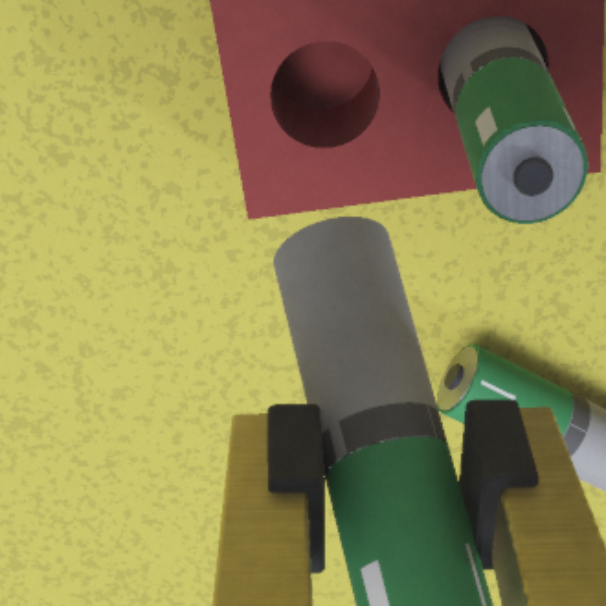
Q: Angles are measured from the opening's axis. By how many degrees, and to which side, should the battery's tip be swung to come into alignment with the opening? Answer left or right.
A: 8.1 degrees, right
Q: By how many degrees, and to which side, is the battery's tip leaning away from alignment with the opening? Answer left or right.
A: 8.1 degrees, left
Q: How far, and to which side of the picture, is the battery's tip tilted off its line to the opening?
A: 8.1° to the left
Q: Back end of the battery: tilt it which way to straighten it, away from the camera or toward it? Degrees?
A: Toward the camera, 31.1°
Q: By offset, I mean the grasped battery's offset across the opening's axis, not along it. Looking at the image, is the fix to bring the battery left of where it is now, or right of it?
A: The fix is to bring it right.
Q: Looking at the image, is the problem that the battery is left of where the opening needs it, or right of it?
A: It's left of it.
